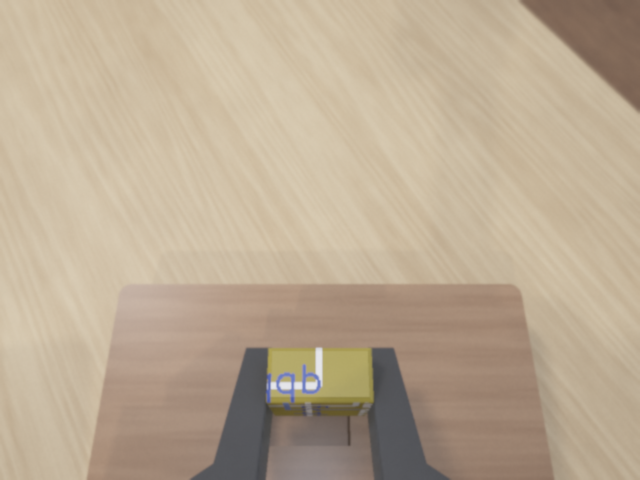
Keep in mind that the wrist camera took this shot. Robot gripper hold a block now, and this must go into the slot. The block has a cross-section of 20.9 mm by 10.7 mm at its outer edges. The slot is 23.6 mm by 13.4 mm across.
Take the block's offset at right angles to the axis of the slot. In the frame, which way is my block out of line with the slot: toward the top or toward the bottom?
top
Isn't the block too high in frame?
Yes
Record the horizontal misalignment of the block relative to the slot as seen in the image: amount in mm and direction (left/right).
4.7 mm right
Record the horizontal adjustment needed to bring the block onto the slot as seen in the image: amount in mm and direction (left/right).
4.7 mm left
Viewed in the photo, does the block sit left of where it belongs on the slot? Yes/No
No
